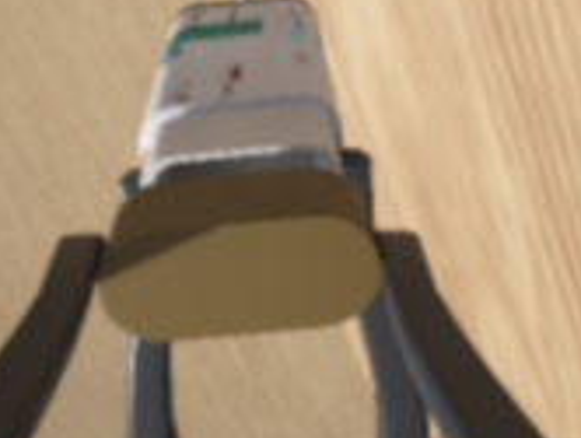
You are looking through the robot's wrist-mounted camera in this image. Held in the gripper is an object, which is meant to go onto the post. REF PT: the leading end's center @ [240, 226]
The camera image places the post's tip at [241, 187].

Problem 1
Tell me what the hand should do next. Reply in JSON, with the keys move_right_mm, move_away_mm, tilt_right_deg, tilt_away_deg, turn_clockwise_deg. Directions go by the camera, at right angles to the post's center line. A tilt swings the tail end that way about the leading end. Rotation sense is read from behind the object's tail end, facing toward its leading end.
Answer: {"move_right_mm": 0.0, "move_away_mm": 0.1, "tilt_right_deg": 0, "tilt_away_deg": 0, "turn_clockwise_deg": 0}

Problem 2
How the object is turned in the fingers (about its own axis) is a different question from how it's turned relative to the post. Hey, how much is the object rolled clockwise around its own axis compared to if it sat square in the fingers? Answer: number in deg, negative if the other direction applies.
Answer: -5

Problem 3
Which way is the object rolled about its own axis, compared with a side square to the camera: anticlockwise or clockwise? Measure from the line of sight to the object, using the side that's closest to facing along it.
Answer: Anticlockwise
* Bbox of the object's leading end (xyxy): [113, 167, 366, 282]
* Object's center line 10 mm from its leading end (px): [239, 256]
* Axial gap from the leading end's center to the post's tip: 16 mm
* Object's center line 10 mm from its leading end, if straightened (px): [239, 256]
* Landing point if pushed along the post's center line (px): [241, 186]
